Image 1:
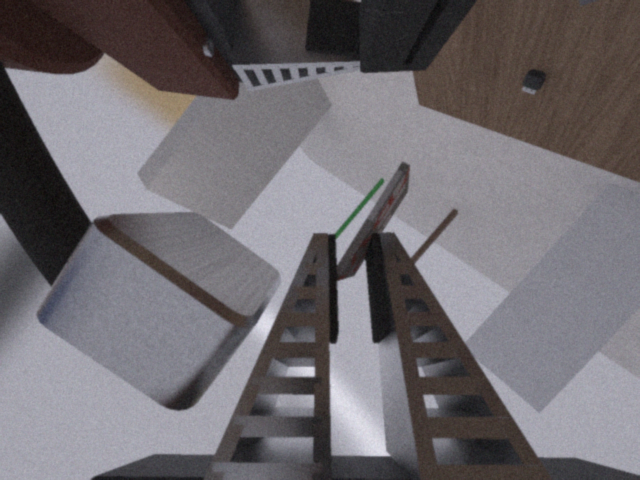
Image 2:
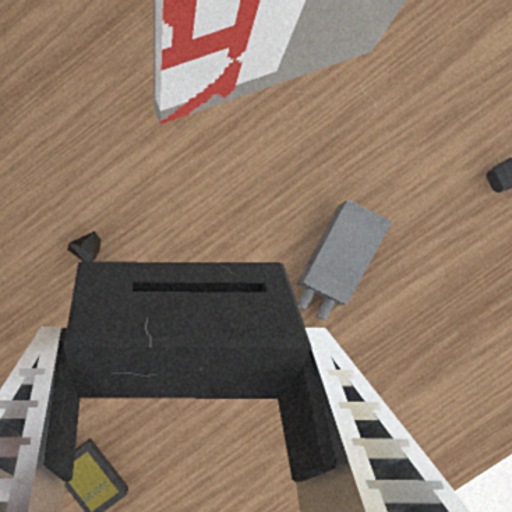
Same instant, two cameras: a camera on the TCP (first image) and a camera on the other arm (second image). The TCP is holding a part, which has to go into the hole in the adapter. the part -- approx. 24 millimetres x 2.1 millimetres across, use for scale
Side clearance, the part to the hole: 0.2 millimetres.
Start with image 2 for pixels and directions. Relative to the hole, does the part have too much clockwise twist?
No.

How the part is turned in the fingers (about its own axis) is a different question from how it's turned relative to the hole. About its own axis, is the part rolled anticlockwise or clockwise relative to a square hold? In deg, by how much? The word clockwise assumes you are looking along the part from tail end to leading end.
anticlockwise, 18 degrees

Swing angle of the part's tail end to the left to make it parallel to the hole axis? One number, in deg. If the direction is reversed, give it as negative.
6

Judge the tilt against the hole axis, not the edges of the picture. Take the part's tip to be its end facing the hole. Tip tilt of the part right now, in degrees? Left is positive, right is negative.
+6°

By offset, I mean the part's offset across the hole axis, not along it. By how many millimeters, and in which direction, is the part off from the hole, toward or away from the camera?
2.4 mm toward the camera

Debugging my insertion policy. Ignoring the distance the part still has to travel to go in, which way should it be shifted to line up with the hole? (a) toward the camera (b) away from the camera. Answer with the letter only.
b

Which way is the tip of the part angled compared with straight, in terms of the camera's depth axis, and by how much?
Away from the camera, 33°

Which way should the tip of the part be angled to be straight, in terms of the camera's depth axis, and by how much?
Toward the camera, 33°
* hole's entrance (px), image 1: (422, 38)
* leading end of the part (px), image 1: (405, 178)
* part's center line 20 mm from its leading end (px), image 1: (366, 240)
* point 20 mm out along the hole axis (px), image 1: (421, 123)
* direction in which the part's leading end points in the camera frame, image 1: [0.52, -0.85, -0.09]
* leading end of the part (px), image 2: (262, 80)
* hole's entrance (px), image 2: (199, 286)
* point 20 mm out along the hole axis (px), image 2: (215, 183)
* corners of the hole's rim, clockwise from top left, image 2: (132, 281), (264, 281), (266, 291), (132, 290)
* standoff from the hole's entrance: 33.4 mm
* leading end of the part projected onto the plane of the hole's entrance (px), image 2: (215, 298)
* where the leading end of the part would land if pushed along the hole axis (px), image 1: (406, 45)
